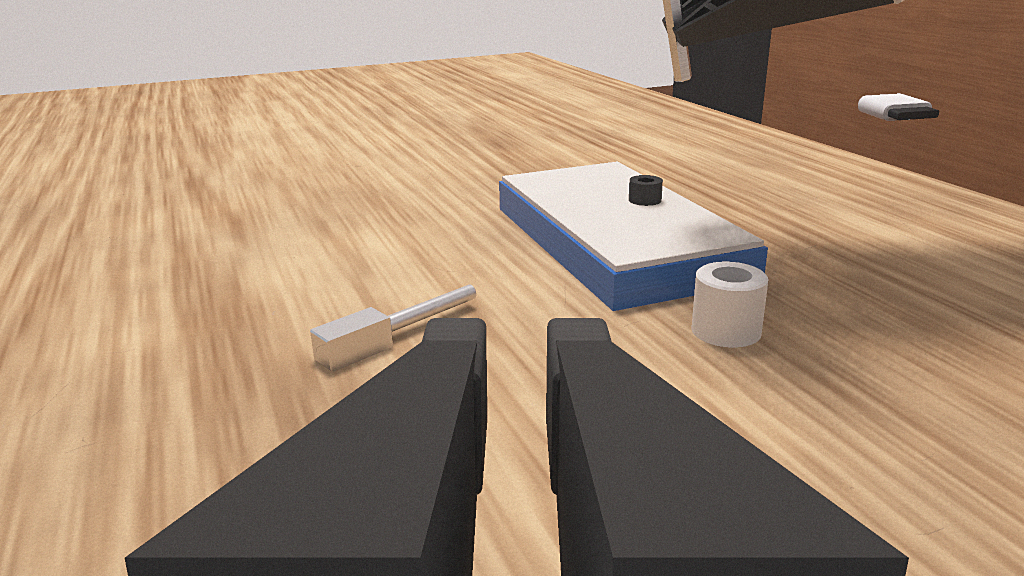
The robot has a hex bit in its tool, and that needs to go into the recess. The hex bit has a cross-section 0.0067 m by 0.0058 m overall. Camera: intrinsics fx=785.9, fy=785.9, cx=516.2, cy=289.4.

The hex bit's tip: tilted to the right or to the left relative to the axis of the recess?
Right

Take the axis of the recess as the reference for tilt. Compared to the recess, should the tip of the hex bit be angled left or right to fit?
Left.

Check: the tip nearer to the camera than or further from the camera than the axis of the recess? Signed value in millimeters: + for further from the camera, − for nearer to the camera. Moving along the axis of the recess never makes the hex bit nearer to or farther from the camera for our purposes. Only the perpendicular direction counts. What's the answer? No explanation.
-19.7

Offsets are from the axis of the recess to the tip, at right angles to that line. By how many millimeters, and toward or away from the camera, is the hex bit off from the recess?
19.7 mm toward the camera.

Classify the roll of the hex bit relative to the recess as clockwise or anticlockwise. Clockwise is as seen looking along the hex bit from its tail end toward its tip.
Clockwise

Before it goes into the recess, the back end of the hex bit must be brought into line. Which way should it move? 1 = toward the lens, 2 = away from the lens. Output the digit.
2

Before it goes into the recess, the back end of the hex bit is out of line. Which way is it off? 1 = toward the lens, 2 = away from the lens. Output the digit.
1
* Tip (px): [683, 79]
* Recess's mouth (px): [646, 179]
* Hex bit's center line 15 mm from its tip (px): [677, 38]
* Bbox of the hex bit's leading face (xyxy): [676, 77, 690, 81]
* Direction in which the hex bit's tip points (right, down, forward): [0.24, 0.86, 0.46]
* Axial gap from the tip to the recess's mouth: 44.5 mm
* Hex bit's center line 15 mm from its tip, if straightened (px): [686, 36]
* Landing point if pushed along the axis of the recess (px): [675, 195]
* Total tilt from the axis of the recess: 13 degrees
